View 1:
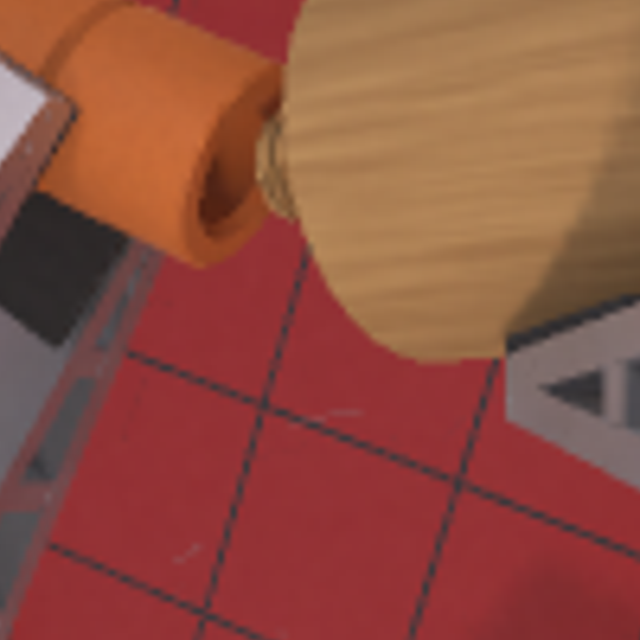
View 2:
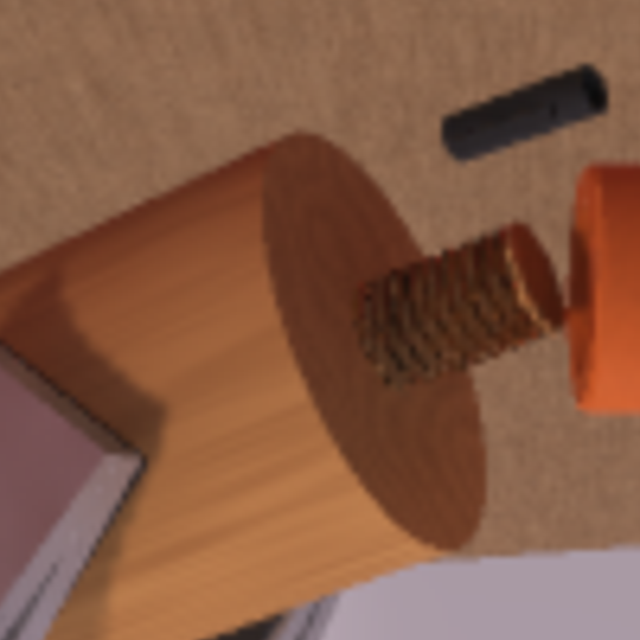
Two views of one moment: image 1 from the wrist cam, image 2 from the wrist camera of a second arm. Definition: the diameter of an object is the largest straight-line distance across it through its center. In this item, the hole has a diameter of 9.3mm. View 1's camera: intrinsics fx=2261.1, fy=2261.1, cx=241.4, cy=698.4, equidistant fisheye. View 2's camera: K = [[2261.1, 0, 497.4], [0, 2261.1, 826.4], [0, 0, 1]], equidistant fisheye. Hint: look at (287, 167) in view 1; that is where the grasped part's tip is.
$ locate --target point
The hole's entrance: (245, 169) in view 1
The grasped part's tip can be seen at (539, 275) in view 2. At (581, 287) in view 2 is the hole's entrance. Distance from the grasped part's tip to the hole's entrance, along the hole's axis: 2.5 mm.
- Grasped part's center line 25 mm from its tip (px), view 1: (587, 124)
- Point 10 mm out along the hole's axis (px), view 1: (362, 224)
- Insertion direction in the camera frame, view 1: [-0.82, -0.48, 0.33]
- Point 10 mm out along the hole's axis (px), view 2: (422, 284)
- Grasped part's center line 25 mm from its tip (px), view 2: (209, 409)
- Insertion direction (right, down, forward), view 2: [1.00, 0.00, 0.09]
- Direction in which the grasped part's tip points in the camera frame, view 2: [0.89, -0.27, -0.38]
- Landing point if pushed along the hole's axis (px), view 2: (578, 276)
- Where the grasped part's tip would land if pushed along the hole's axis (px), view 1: (258, 153)
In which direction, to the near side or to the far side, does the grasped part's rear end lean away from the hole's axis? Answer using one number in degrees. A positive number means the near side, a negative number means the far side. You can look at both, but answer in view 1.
+19
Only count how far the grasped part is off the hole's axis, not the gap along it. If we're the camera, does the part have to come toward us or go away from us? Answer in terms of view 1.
toward us
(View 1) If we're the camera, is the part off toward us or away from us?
away from us
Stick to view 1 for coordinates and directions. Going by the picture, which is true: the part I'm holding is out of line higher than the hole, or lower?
higher
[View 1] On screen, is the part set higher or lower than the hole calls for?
higher
